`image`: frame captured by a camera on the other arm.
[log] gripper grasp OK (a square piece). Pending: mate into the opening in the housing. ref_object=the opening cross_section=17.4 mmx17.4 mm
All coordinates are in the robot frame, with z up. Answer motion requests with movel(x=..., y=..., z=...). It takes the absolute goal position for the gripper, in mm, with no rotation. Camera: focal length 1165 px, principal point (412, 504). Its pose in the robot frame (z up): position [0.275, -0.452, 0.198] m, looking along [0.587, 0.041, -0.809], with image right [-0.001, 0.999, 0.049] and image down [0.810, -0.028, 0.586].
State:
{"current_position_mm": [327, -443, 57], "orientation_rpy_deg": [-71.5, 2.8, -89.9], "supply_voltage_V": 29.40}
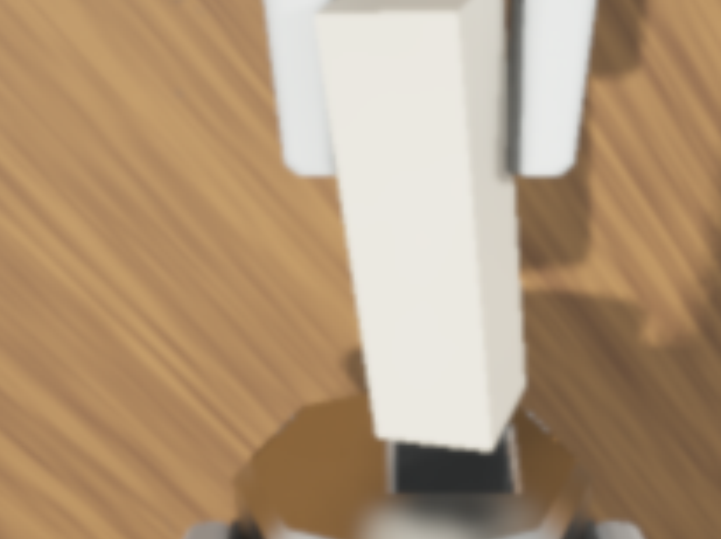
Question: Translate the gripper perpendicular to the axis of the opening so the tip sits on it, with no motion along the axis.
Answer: movel(x=327, y=-443, z=57)
